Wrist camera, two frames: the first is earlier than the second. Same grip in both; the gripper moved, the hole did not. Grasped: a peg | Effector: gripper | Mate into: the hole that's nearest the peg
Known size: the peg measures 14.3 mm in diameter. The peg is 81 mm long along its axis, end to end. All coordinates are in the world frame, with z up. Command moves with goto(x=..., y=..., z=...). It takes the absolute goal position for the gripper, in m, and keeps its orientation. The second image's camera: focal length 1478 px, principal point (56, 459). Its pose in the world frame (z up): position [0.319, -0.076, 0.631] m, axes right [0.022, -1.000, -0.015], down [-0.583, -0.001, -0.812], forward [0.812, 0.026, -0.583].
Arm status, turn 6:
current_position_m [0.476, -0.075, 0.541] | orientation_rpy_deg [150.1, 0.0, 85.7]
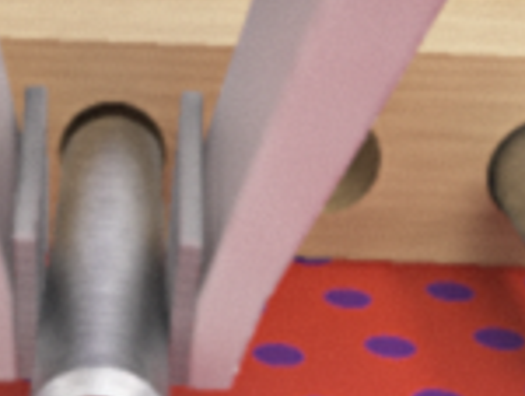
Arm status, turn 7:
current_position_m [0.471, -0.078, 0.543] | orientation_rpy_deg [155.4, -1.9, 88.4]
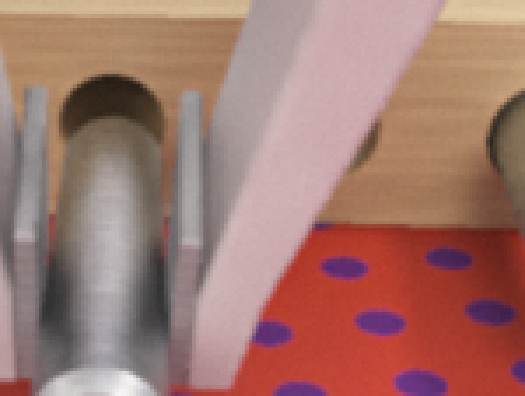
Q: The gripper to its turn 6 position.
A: goto(x=0.476, y=-0.075, z=0.541)
